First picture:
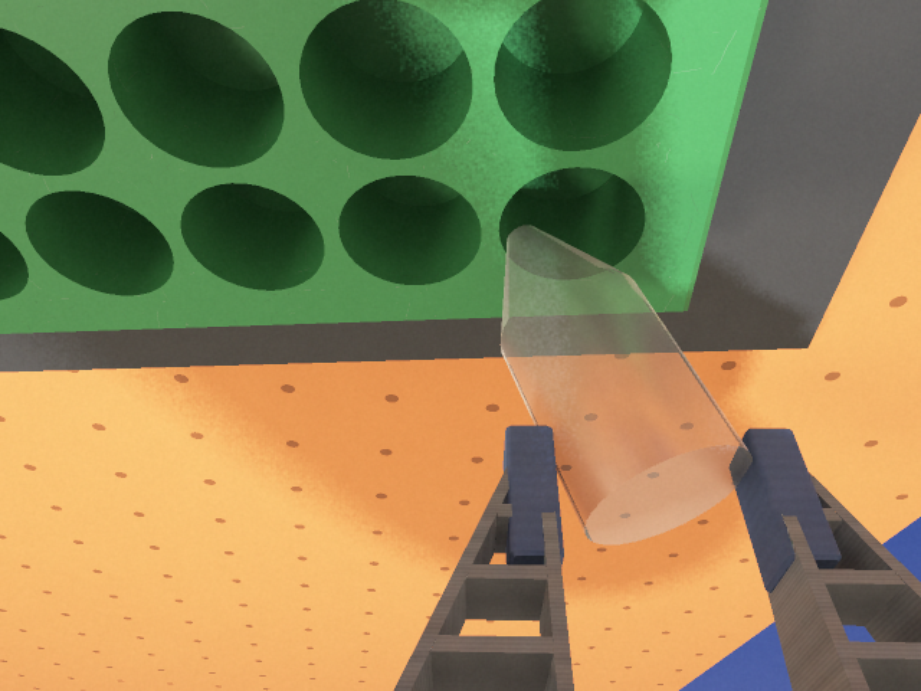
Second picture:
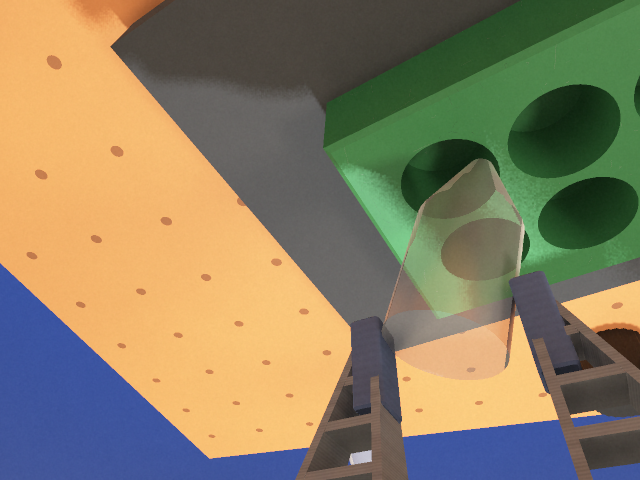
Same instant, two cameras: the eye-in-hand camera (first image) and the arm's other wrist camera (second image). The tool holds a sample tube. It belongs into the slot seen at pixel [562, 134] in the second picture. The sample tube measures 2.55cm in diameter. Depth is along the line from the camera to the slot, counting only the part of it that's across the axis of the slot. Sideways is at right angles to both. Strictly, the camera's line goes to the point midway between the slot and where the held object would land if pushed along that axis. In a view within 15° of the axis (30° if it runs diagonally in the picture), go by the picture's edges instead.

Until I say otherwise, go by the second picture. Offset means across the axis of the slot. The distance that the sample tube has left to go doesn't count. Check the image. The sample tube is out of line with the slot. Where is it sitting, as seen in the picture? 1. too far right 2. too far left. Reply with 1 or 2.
2
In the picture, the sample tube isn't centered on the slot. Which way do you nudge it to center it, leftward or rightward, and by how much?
Rightward, 21 mm
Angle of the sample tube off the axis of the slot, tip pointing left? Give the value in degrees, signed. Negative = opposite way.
-18
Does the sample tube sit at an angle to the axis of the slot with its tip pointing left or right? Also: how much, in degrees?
right, 18°
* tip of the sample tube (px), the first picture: x=522, y=238
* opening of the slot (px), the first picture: x=410, y=234
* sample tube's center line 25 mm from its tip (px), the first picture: x=575, y=333
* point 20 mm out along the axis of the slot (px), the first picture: x=402, y=310
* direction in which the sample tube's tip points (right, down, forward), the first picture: [-0.30, -0.73, 0.61]
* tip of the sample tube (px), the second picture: x=481, y=167
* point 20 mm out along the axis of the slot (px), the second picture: x=590, y=178
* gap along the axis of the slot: 1 mm
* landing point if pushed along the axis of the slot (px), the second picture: x=480, y=165
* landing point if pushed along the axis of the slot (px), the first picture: x=522, y=234
